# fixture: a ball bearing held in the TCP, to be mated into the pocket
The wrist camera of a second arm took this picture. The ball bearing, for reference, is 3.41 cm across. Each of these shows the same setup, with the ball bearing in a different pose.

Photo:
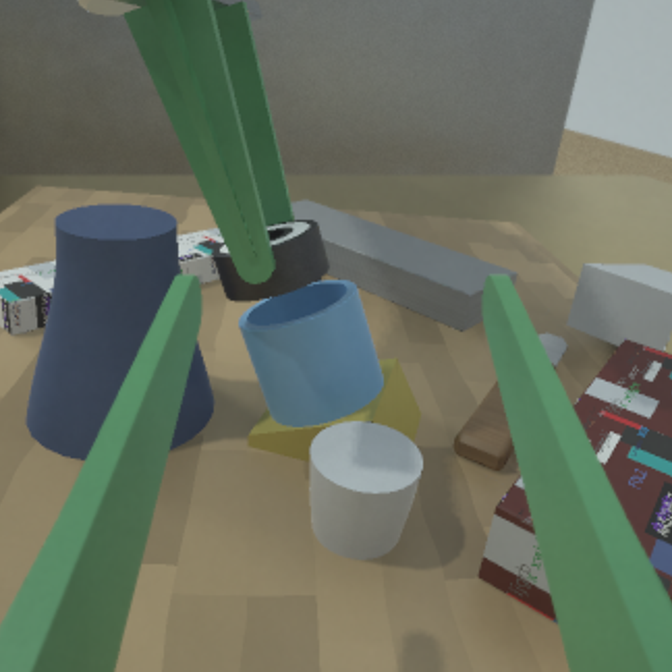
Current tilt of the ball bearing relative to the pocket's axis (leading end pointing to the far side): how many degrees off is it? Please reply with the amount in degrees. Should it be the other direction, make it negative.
2

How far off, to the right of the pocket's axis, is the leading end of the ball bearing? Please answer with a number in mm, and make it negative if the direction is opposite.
-3.7
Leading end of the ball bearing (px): [277, 279]
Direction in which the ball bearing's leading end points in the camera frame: [0.25, 0.92, 0.32]

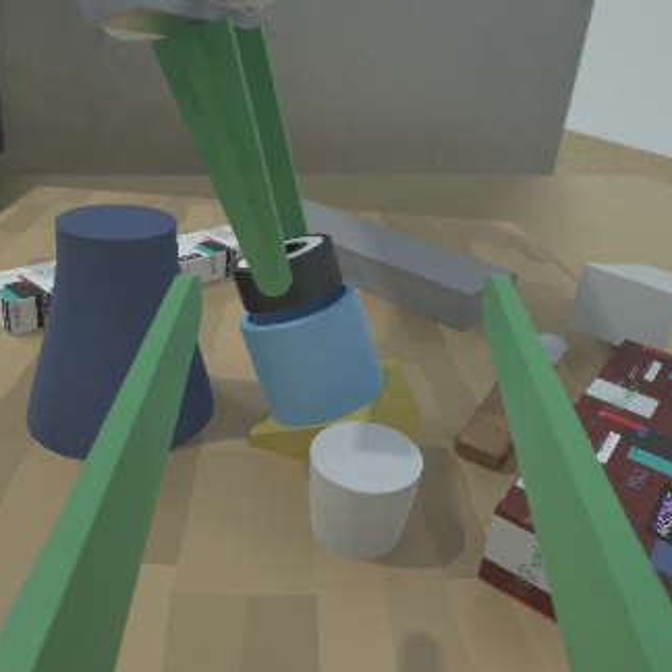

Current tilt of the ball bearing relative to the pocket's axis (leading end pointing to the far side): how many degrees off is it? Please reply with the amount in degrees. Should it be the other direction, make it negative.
0

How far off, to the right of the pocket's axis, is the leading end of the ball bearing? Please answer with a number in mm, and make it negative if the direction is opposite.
0.0
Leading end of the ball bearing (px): [293, 291]
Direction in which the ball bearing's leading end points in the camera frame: [0.28, 0.92, 0.29]
